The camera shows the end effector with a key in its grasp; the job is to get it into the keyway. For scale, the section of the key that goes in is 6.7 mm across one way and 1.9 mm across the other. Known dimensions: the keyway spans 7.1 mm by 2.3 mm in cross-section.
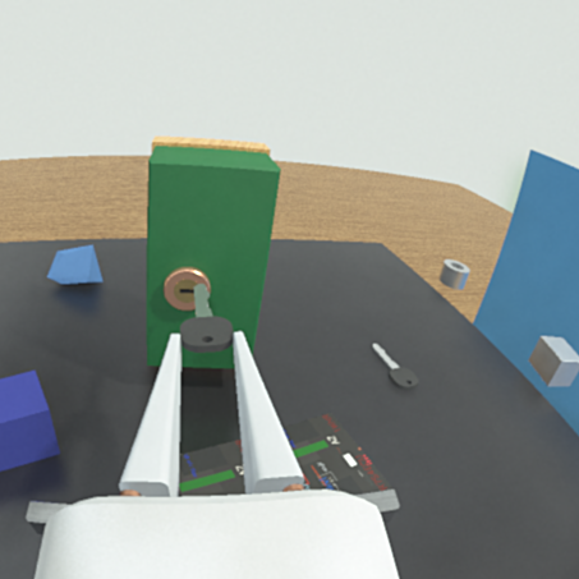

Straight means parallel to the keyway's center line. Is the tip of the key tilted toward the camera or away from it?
away

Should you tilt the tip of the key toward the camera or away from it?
toward

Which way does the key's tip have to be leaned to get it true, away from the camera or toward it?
Toward

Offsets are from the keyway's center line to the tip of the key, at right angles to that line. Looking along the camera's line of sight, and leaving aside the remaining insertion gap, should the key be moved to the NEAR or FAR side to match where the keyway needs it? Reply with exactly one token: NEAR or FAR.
FAR

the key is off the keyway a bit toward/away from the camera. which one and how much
toward, 6.8 mm

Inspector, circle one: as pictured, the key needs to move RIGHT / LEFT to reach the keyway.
Left

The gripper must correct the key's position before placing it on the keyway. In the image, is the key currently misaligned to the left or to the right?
To the right
